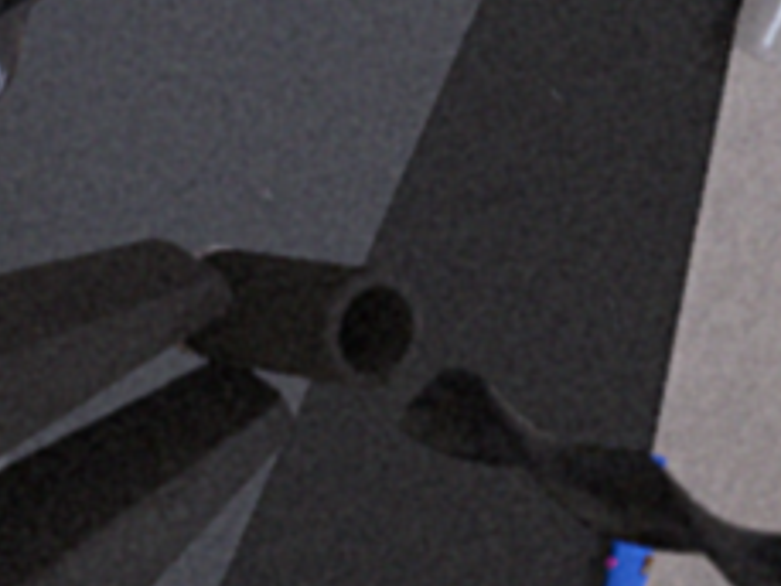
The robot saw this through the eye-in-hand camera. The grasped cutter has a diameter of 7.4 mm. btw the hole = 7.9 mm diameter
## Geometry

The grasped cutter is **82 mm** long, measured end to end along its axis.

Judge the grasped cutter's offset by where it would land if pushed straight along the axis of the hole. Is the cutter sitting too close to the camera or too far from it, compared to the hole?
Too far
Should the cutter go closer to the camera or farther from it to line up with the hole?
Closer
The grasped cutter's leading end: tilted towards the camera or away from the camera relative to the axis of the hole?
towards
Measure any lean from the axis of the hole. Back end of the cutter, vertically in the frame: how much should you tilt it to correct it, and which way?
12°, up
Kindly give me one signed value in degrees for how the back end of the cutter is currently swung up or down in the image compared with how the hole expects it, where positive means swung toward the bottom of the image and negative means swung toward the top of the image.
+12°
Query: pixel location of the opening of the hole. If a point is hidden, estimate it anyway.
(376, 330)
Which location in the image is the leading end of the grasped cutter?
(429, 398)
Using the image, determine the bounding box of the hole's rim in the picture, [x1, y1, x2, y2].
[338, 283, 414, 376]
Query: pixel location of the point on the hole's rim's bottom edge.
(366, 376)
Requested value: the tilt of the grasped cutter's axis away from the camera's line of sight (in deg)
54
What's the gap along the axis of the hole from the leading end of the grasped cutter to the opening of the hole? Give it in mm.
3.5 mm
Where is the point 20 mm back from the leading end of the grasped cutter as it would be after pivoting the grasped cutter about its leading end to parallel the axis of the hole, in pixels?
(596, 431)
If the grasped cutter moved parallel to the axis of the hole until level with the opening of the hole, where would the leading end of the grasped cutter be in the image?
(402, 393)
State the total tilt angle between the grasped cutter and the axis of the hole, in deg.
17
